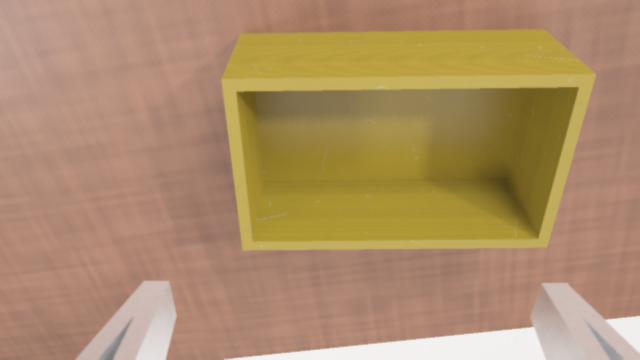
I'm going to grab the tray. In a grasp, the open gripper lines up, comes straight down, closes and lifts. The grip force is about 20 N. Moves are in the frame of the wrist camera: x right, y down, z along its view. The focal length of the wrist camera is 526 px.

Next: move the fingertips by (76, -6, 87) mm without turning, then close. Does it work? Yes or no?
No

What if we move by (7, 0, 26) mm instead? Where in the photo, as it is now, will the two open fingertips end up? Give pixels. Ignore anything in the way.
(234, 272) and (517, 273)

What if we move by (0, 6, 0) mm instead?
(172, 330) and (535, 332)

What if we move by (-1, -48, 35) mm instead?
(209, 70) and (473, 71)

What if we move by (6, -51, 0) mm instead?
(204, 10) and (567, 11)

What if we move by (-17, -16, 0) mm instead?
(76, 210) and (439, 211)
